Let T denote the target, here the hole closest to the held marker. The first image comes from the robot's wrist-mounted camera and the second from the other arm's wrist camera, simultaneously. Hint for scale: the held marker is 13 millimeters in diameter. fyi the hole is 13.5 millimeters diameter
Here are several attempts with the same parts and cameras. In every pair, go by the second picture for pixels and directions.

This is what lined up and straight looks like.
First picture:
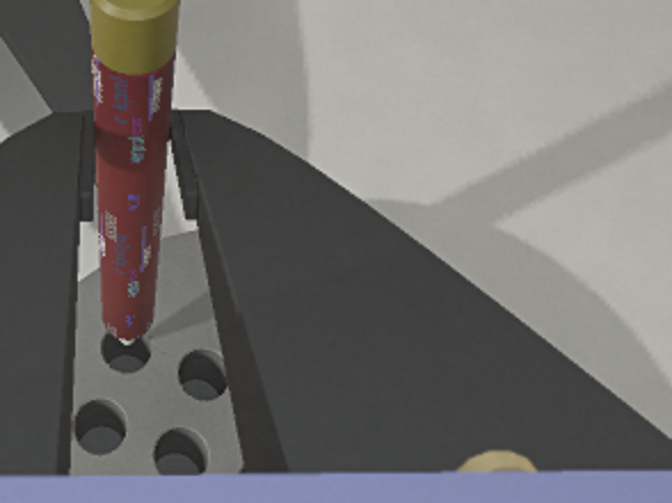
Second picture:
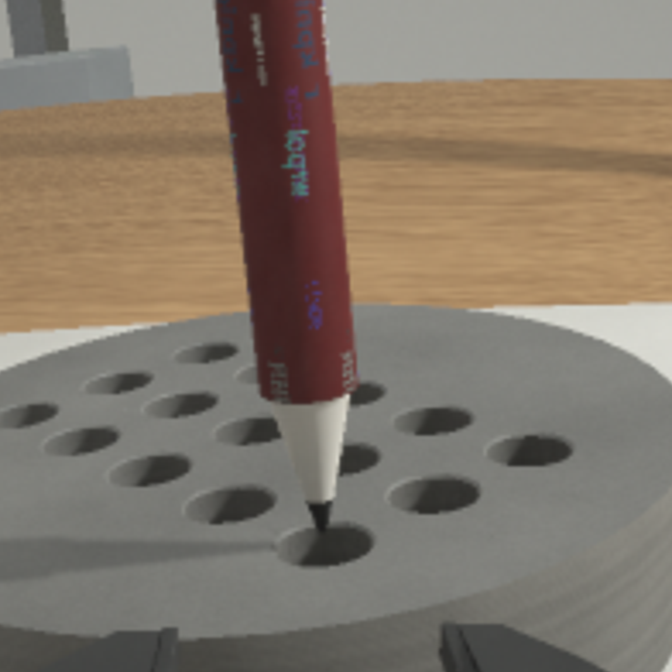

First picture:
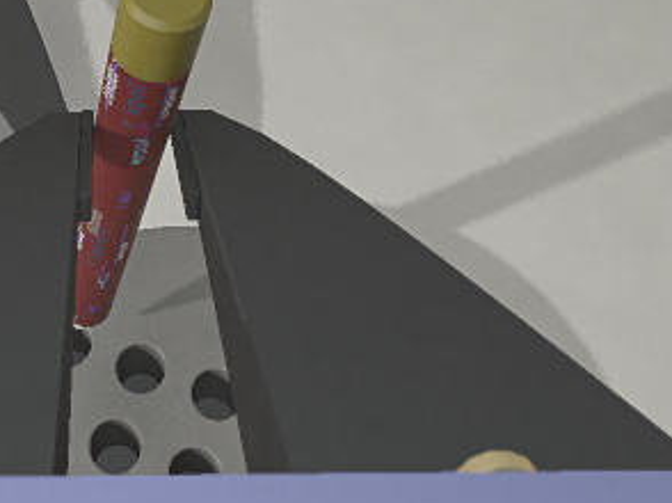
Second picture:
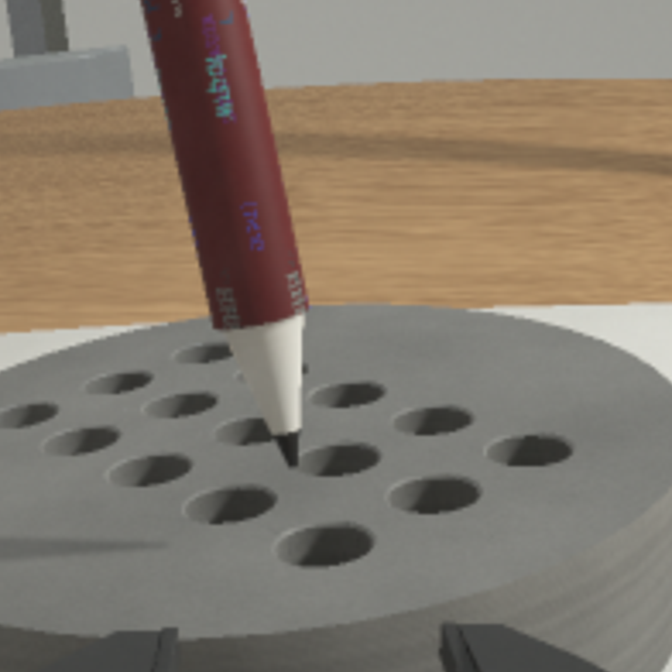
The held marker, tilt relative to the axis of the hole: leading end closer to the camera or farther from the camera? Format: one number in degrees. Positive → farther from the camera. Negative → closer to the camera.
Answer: -6
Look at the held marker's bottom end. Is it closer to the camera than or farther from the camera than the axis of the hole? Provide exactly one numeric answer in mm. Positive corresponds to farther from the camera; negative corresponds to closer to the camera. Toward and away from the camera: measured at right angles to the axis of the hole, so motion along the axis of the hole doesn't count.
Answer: +2
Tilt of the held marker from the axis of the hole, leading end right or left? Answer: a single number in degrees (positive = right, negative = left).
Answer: +6
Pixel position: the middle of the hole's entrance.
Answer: [323, 543]
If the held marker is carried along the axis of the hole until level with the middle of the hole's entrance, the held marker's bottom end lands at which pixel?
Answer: [300, 538]
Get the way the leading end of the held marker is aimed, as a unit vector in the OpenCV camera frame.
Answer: [0.21, 0.92, 0.32]
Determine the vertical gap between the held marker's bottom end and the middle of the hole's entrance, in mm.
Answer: 11

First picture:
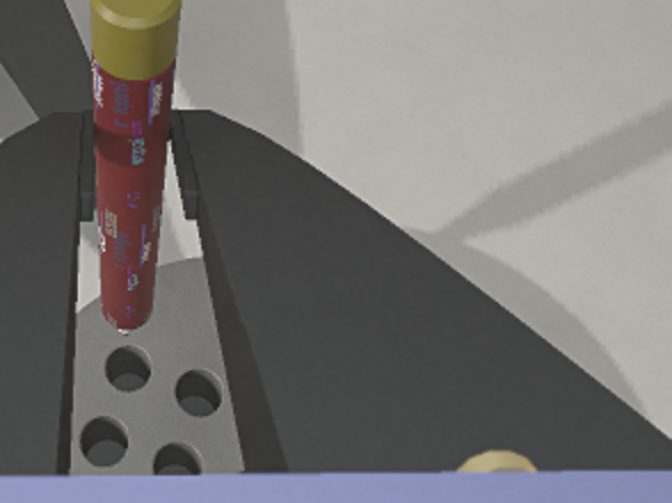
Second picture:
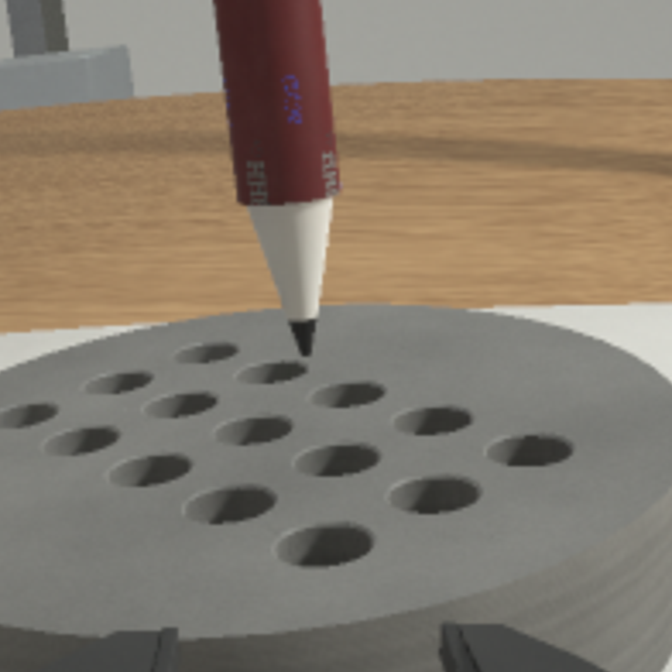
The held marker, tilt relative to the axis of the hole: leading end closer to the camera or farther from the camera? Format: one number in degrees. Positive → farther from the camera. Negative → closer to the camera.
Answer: -2
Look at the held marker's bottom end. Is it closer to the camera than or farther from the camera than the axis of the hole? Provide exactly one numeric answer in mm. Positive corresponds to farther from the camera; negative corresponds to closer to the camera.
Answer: 0
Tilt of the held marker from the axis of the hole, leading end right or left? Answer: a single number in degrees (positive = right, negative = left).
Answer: 0
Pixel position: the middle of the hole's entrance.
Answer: [323, 543]
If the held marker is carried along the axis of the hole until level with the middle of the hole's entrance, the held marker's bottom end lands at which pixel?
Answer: [324, 543]
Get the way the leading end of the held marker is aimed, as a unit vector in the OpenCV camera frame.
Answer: [0.11, 0.91, 0.40]
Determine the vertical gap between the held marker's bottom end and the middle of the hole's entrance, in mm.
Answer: 27
